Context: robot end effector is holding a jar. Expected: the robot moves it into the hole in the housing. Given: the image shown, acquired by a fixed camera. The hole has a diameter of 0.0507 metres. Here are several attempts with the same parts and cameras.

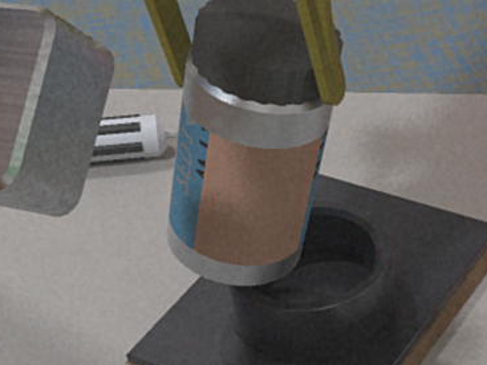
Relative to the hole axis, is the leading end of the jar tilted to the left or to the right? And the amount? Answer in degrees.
left, 16 degrees

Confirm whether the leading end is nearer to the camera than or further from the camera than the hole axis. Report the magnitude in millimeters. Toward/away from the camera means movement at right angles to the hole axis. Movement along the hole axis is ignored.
nearer, 4.1 mm
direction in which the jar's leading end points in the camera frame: [-0.18, 0.68, 0.71]

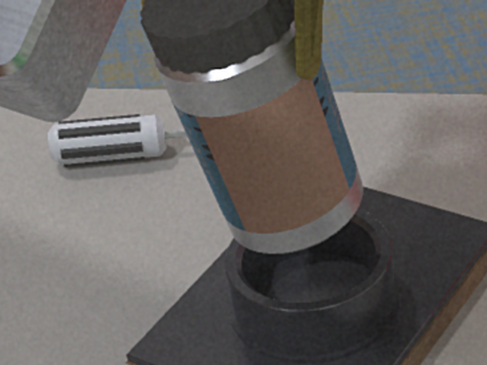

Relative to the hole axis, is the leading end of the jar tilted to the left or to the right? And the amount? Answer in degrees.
right, 11 degrees

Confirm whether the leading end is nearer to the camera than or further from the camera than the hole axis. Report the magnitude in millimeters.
nearer, 9.2 mm

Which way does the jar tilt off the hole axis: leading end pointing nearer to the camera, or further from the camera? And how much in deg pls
0 degrees
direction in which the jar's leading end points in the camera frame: [0.29, 0.63, 0.72]

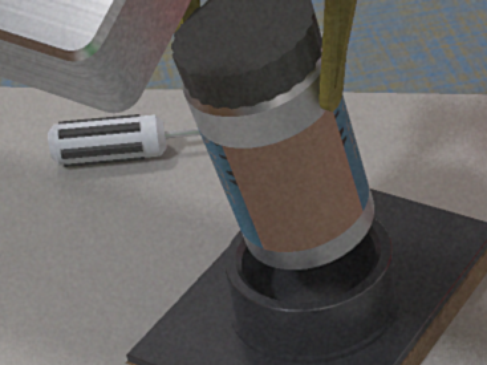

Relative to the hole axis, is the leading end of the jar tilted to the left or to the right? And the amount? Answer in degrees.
right, 9 degrees

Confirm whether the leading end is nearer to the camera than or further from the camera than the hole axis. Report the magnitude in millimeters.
further, 2.1 mm

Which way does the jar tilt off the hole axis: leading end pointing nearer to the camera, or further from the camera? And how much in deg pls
further, 4 degrees
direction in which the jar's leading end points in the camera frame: [0.25, 0.59, 0.77]

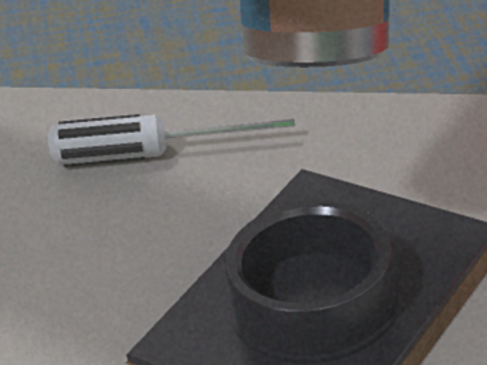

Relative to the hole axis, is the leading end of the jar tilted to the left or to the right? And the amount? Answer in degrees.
left, 5 degrees

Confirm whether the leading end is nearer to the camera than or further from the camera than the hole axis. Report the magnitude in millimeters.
further, 13.7 mm

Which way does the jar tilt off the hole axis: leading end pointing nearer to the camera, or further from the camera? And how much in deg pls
nearer, 20 degrees
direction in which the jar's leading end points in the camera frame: [0.03, 0.89, 0.46]

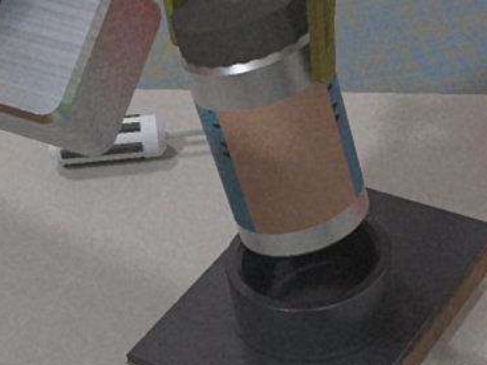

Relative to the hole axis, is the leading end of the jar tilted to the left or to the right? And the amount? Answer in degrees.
right, 8 degrees

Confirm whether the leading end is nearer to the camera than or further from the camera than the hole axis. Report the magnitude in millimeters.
further, 3.9 mm

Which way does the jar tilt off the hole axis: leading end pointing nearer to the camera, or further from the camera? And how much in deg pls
nearer, 8 degrees
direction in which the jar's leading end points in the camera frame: [0.25, 0.74, 0.62]
